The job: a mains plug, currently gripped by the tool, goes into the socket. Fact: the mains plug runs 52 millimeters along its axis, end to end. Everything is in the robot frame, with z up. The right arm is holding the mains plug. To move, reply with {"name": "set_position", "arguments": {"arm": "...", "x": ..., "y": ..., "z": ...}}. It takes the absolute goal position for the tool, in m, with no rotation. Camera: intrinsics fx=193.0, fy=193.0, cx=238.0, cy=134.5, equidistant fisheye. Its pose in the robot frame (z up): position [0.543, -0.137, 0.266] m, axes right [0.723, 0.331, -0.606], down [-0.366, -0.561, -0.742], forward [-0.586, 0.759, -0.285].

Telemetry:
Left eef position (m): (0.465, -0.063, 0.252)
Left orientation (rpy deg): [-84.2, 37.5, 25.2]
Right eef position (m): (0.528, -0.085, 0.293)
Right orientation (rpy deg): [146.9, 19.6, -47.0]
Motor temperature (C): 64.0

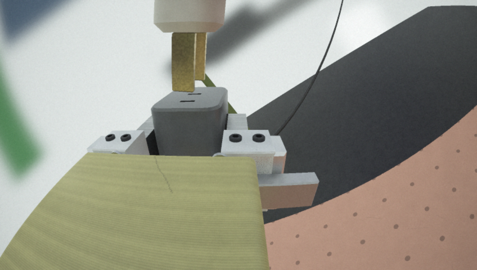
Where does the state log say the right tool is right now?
(0.528, -0.085, 0.293)
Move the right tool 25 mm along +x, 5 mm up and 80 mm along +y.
{"name": "set_position", "arguments": {"arm": "right", "x": 0.553, "y": -0.005, "z": 0.298}}
